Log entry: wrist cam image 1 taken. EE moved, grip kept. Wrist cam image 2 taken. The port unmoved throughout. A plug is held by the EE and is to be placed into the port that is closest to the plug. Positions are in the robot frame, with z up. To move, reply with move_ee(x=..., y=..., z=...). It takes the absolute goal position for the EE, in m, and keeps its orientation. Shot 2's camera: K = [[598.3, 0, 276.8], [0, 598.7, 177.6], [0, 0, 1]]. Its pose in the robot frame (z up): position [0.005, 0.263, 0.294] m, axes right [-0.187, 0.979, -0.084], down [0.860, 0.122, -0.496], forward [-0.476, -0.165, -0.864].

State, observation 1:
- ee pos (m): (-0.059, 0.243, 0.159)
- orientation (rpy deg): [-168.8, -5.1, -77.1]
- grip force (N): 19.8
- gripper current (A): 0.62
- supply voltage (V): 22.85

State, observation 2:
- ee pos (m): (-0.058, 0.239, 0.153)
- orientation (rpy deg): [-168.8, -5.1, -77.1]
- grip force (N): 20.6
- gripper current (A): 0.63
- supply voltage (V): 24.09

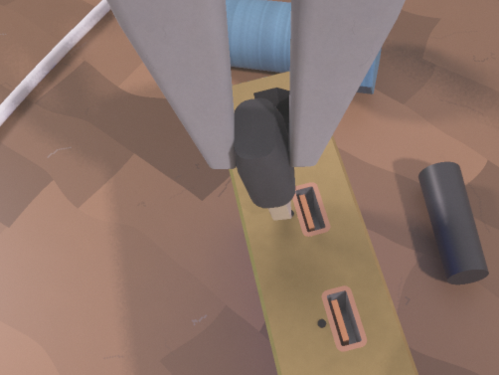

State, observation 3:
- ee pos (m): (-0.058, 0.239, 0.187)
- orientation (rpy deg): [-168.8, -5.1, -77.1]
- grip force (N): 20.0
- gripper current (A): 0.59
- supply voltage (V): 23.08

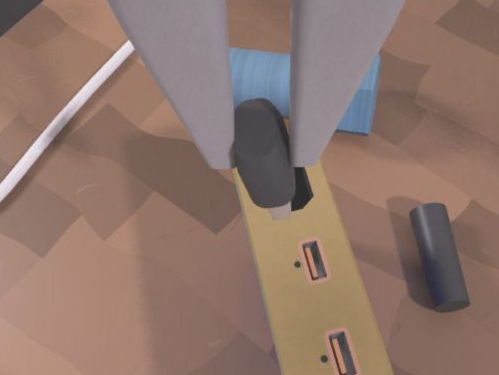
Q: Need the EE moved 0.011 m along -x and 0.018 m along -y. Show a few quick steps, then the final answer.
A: Now at (-0.058, 0.239, 0.187)
Move by (-0.011, -0.018, 0.000)
x: -0.058 - 0.011 = -0.069
y: 0.239 - 0.018 = 0.221
z: 0.187 + 0.000 = 0.187
Final answer: move_ee(x=-0.069, y=0.221, z=0.187)
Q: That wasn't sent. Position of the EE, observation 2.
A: (-0.058, 0.239, 0.153)
